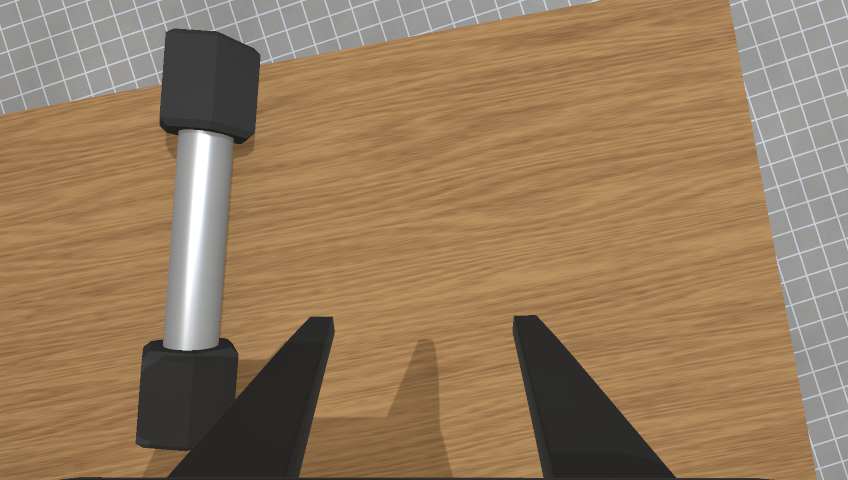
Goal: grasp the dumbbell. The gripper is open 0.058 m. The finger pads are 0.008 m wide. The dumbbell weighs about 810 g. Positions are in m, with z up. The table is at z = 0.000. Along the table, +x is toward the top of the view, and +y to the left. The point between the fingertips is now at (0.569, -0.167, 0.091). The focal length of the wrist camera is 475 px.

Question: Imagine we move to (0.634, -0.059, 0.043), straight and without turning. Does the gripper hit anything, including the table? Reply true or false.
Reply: false

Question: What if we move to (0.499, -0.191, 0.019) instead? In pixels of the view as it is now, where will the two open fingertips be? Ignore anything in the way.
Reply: (414, 444) and (537, 444)

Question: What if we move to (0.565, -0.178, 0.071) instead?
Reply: (375, 323) and (534, 322)

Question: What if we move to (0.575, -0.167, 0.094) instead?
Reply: (332, 305) and (514, 304)

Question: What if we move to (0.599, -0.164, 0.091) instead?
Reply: (323, 230) and (502, 228)
